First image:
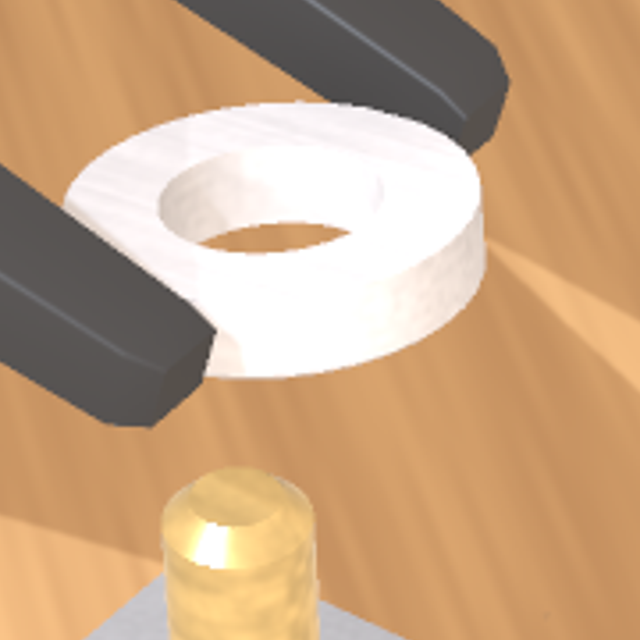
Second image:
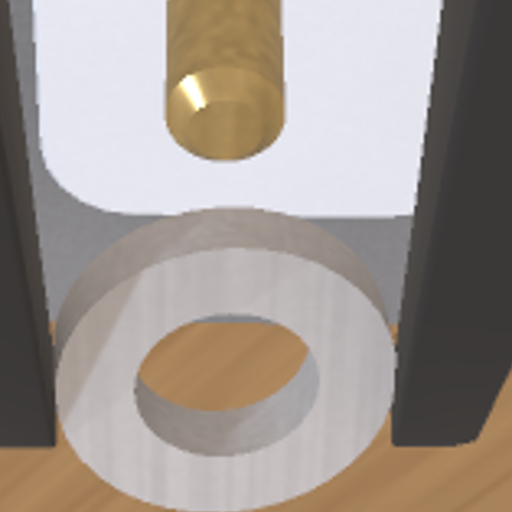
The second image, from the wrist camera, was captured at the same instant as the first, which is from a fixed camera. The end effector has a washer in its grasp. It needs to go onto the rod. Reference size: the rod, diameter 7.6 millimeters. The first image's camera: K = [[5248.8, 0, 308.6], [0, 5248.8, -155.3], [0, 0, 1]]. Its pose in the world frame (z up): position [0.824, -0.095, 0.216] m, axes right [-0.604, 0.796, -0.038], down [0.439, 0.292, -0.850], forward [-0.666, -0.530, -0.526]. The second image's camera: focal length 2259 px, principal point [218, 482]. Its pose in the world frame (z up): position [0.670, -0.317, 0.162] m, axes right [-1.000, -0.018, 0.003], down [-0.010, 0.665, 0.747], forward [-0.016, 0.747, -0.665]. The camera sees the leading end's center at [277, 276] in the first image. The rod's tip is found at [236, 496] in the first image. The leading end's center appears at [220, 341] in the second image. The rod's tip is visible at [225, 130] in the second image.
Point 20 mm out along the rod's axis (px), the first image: [217, 167]
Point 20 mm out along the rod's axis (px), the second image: [227, 356]
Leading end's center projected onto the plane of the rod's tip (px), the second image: [219, 173]
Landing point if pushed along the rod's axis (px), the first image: [289, 525]

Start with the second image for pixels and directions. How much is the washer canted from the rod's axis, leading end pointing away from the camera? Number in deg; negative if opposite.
+5.9

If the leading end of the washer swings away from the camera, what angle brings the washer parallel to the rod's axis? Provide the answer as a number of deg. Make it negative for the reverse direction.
-5.9

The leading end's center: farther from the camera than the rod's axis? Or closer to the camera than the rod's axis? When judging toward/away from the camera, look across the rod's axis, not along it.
Farther

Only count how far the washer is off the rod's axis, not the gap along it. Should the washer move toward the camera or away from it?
toward

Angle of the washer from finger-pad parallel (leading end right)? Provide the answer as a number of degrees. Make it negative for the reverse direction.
-5.0

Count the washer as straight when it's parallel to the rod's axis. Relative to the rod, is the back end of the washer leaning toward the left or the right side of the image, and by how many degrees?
Toward the right side, 5.0 degrees

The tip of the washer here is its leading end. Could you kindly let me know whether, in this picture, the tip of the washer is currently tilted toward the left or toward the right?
The tip is tilted toward the left.

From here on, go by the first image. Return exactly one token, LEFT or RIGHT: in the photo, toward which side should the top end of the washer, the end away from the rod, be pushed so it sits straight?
RIGHT

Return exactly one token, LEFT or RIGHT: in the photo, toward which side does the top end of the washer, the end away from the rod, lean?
LEFT
